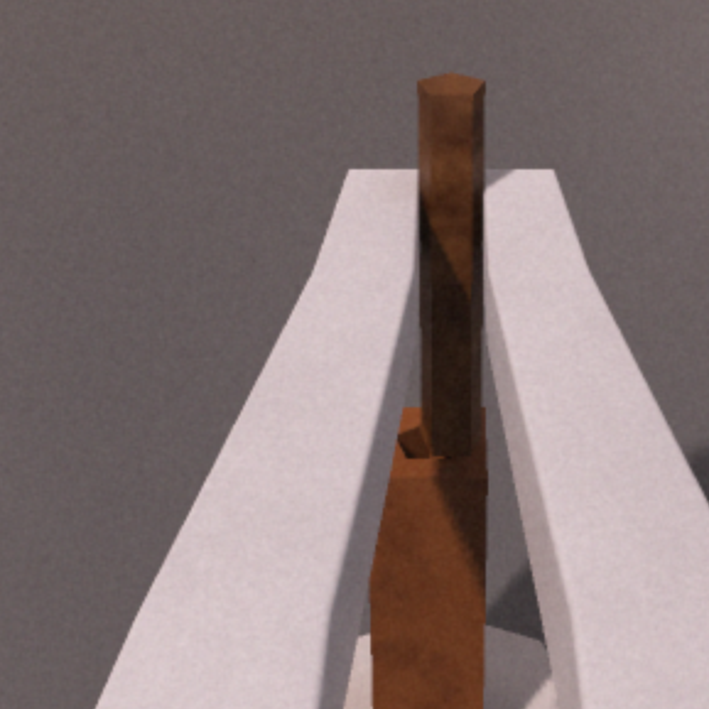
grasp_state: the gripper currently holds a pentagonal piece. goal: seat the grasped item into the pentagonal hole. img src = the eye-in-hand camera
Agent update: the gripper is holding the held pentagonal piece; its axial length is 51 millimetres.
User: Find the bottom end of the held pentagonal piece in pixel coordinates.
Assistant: [451, 441]
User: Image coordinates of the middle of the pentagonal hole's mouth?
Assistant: [428, 441]
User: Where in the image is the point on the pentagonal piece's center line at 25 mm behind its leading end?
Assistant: [451, 278]
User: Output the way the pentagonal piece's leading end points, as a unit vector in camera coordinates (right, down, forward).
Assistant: [0.00, 0.92, 0.40]
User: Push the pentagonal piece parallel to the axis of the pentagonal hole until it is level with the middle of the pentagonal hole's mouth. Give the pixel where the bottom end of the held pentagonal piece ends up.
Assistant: [451, 451]
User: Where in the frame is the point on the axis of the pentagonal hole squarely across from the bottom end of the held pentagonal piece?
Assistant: [428, 431]
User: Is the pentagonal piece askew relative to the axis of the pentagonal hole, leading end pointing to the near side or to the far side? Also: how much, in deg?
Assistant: 0°
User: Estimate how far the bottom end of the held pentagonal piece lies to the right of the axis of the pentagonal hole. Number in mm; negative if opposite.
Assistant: 3.1
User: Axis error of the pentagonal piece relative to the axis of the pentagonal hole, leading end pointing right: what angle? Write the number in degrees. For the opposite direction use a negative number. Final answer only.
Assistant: 0
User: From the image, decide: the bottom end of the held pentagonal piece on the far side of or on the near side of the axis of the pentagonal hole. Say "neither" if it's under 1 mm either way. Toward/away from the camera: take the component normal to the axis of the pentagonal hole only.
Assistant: Near side
